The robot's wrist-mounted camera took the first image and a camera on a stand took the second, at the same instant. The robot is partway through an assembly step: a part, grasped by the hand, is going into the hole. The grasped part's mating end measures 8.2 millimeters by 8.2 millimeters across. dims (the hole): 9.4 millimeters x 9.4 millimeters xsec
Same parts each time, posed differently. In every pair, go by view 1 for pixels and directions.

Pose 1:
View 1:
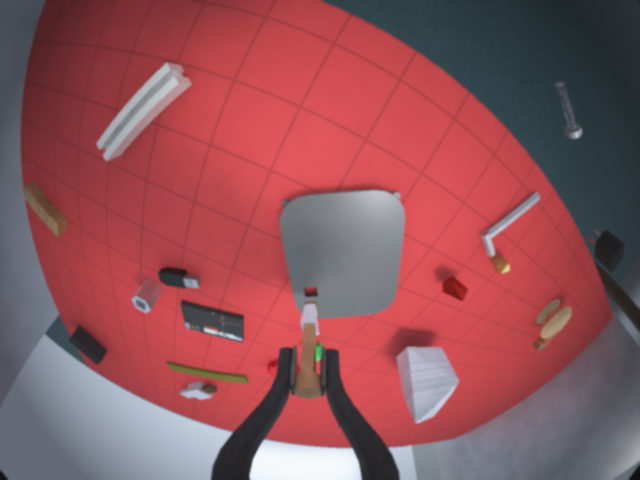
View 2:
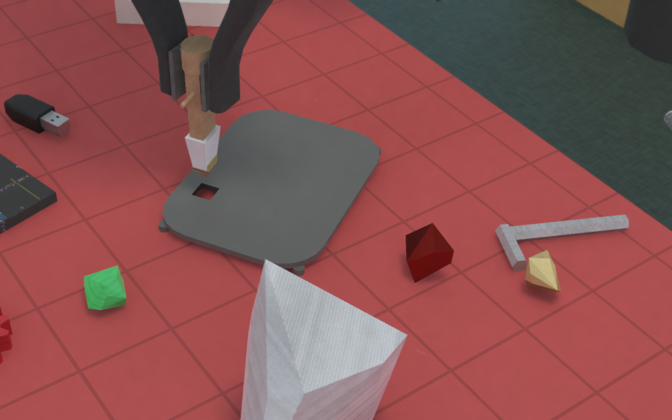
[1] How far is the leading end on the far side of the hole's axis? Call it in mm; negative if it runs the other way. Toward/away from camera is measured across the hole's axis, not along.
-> 0
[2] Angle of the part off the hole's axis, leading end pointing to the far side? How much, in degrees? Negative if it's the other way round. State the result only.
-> 0
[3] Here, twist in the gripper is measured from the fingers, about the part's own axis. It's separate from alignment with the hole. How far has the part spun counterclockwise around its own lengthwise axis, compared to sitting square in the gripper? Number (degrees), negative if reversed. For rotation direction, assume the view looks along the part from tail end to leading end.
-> 8
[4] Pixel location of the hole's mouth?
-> (310, 292)

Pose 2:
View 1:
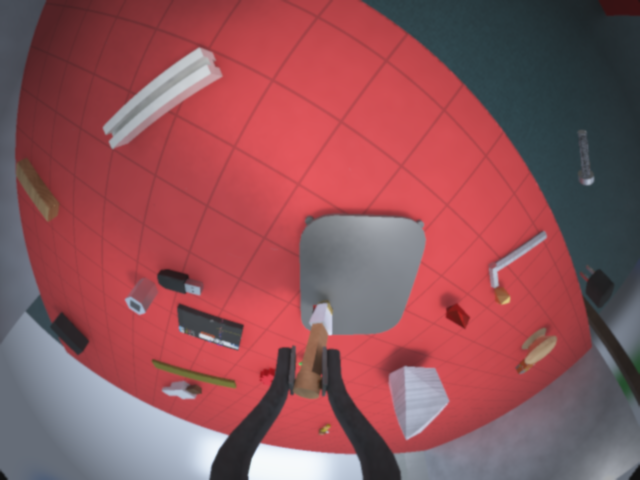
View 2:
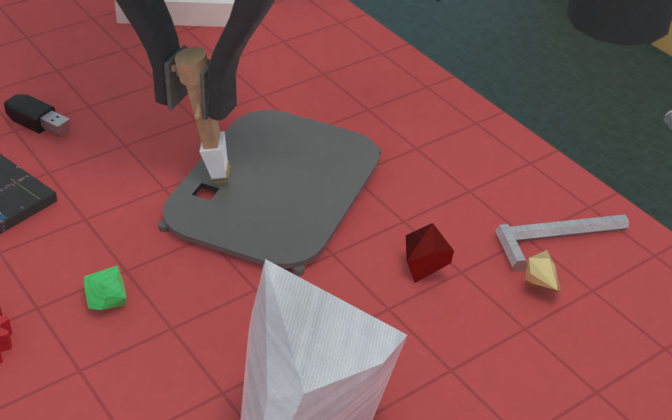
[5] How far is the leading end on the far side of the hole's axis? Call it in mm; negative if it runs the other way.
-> -8
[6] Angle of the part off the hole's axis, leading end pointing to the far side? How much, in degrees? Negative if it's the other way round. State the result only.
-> -2
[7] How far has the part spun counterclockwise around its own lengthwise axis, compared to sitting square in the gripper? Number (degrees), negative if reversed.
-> 23
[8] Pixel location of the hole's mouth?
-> (319, 309)

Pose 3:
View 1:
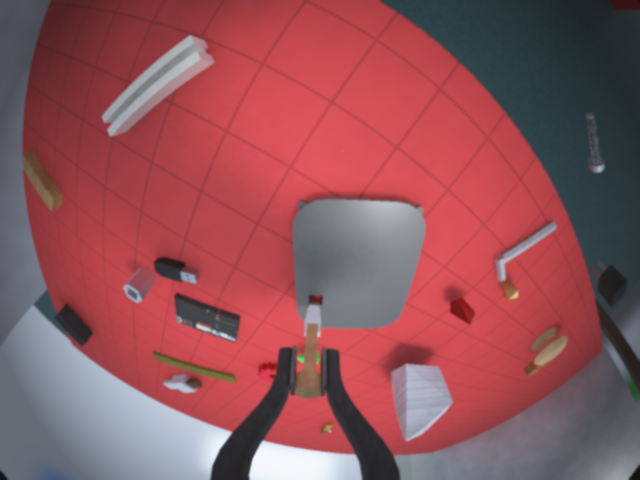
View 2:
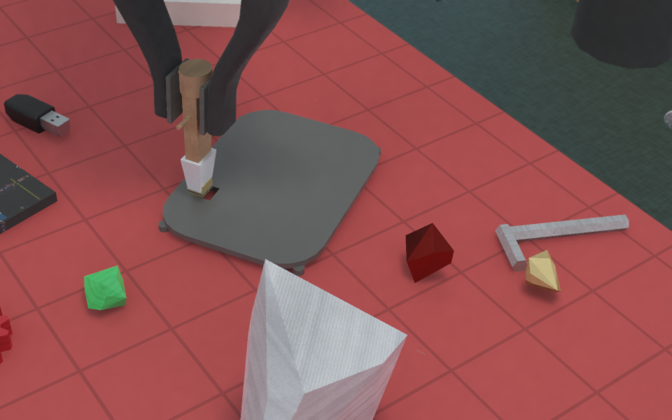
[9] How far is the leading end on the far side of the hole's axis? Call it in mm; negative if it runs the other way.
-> 4
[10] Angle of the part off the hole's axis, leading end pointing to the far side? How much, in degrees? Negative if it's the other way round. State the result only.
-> 2
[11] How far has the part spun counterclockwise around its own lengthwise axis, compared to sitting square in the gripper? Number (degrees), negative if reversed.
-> 0
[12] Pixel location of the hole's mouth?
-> (315, 300)

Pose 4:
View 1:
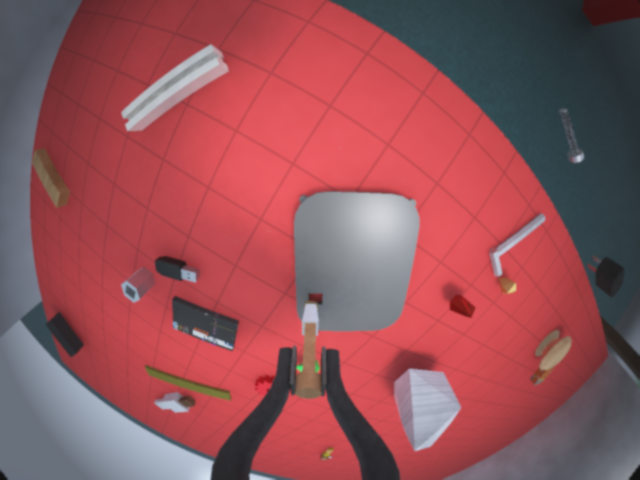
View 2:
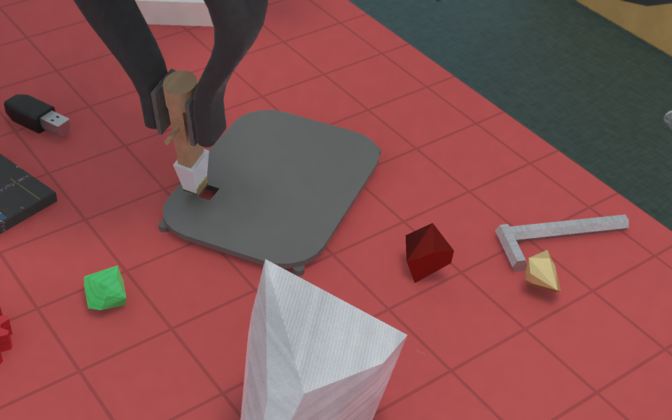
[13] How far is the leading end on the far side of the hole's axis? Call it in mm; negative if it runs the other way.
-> 3
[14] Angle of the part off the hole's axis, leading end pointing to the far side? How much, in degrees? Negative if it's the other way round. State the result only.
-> -9
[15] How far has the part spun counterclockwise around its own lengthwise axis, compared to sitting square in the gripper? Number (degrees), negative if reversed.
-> 0
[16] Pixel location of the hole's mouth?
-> (315, 299)
